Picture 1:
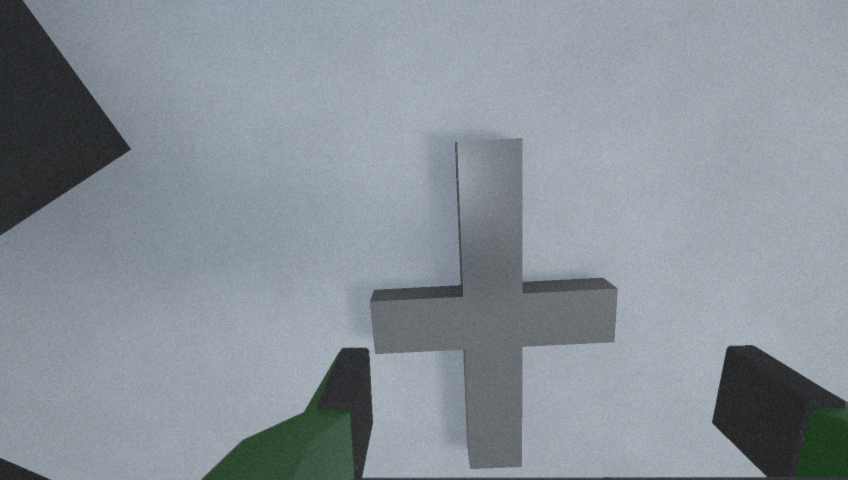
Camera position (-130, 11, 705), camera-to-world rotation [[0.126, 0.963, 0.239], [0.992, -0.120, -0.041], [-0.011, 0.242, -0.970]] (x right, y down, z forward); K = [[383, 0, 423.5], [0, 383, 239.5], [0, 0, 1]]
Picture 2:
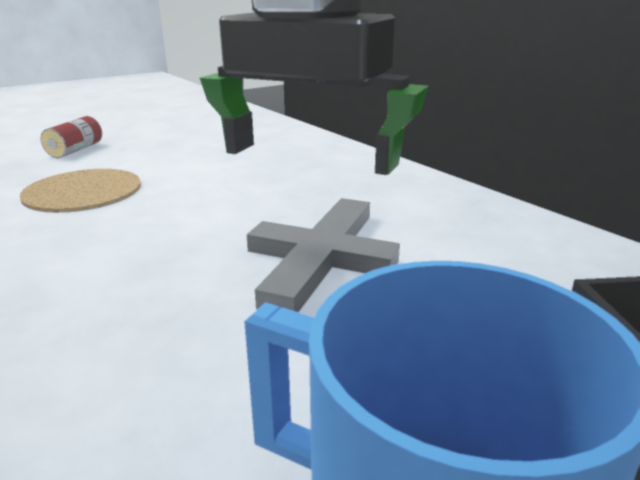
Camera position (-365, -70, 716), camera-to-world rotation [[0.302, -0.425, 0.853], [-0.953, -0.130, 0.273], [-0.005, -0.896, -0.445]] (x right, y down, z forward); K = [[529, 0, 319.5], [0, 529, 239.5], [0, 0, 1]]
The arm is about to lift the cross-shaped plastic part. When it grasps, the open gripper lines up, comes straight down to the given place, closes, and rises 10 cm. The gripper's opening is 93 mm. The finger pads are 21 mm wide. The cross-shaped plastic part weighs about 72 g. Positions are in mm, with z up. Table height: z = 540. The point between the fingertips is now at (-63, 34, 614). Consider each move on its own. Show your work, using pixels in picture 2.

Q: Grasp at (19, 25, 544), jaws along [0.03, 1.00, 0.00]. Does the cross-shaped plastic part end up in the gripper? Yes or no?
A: Open fingertips: (299, 206) and (409, 220)
Their height above the table: 4 mm
Way in: clear.
The fingers overlap it by 10 mm from their tips.
Width at the pads: 24 mm
Once gripped, the pads press on it head-on.
Weight: about 72 g
Center of mass: (321, 247), 70 mm horizontally from the middle of where it's gripped
The pads can hold that.
Answer: Yes

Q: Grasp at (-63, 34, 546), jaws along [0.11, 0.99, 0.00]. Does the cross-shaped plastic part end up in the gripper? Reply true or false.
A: Open fingertips: (252, 242) and (375, 267)
Their height above the table: 6 mm
Way in: a finger hits the cross-shaped plastic part at (258, 226).
Answer: false
